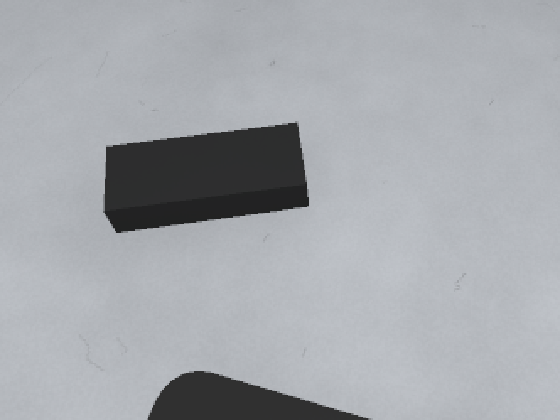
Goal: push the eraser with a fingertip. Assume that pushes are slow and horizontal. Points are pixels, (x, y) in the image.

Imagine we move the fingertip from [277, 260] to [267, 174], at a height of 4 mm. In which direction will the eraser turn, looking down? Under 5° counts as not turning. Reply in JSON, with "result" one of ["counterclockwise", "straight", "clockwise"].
{"result": "counterclockwise"}
